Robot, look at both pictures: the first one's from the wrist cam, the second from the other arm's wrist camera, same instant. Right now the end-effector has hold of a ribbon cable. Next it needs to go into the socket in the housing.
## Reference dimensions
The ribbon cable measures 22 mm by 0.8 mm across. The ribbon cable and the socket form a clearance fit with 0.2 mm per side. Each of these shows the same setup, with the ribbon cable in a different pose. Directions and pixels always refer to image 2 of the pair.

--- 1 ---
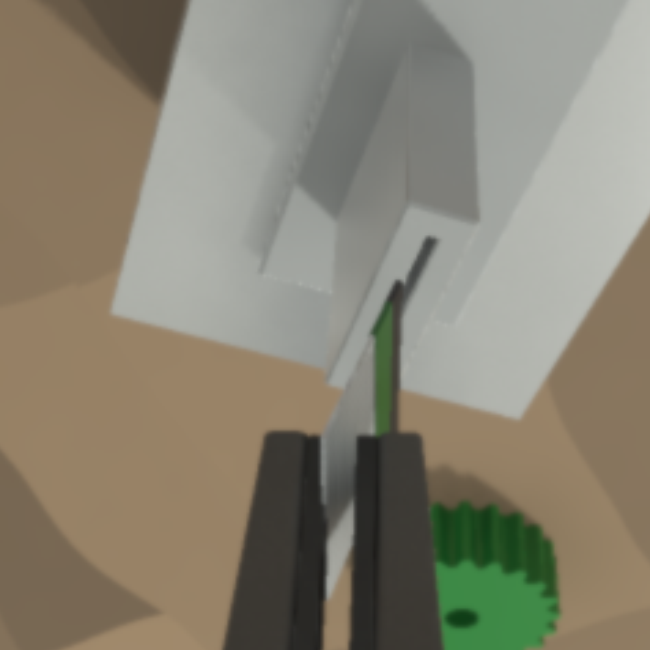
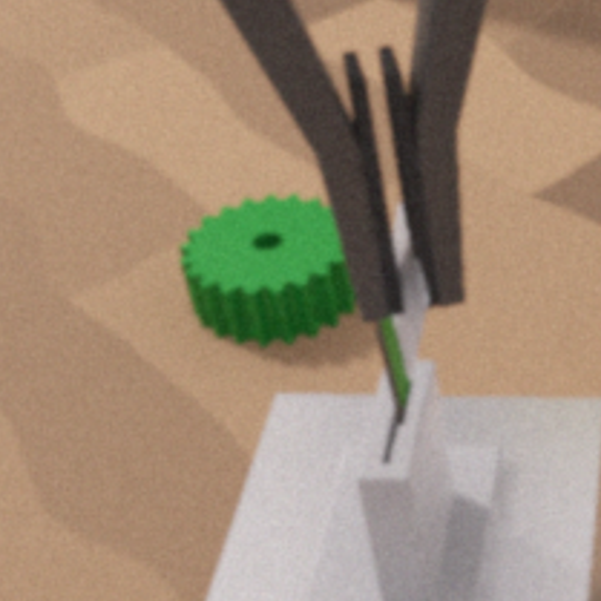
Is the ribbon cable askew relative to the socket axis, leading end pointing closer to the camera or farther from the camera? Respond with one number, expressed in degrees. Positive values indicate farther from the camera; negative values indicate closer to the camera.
6
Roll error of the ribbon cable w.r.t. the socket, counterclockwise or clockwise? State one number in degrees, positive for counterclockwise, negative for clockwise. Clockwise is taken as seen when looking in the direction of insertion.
19
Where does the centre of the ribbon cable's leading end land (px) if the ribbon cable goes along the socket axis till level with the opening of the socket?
[396, 416]

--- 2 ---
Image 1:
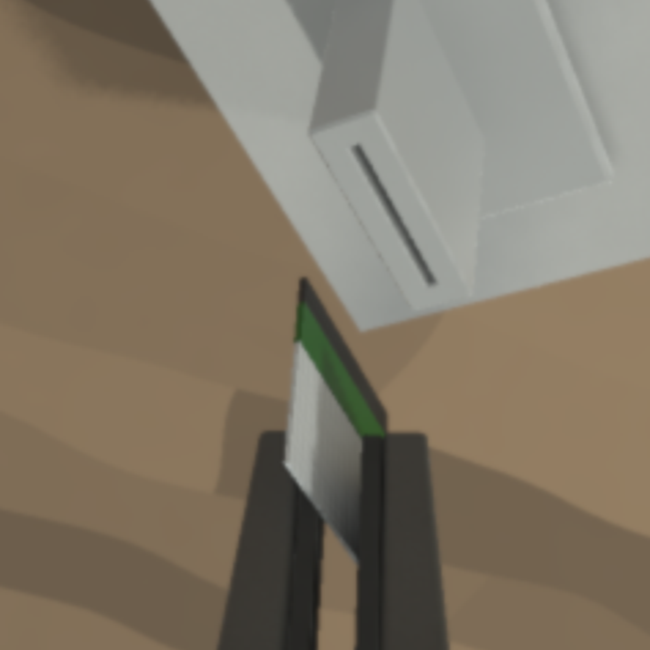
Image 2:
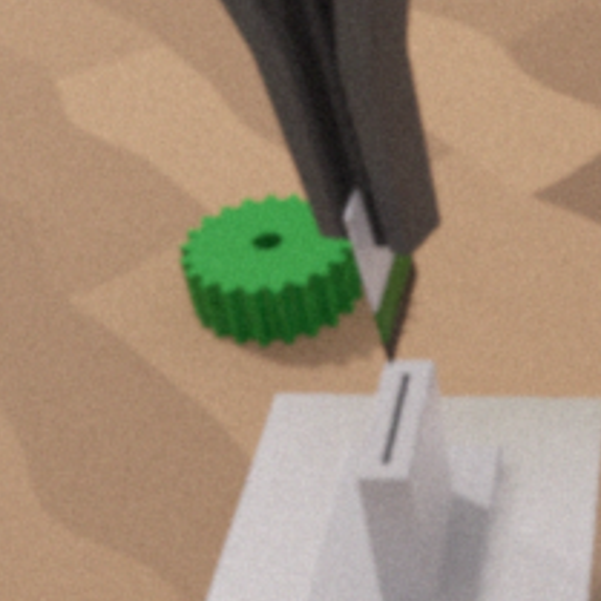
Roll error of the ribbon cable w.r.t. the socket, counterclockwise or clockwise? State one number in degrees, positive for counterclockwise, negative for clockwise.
-2
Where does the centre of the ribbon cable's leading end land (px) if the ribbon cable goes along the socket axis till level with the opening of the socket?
[419, 417]

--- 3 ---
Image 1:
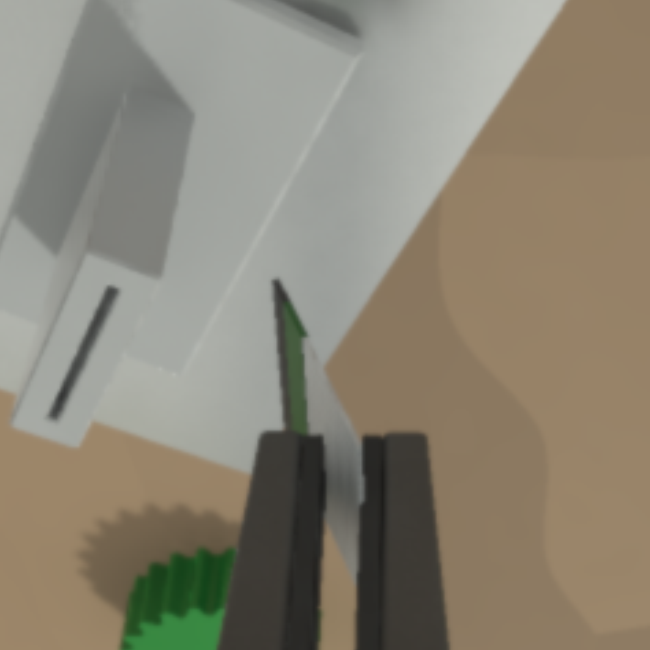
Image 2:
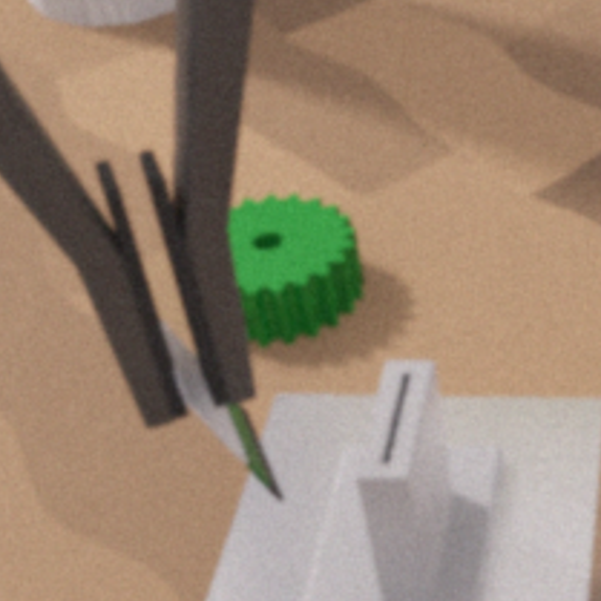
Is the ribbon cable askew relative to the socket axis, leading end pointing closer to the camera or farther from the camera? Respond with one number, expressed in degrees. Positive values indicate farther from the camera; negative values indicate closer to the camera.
5
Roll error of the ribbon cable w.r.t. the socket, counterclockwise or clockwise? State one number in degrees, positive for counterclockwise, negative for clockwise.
27
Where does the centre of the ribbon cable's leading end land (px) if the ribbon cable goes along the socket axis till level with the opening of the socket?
[264, 459]
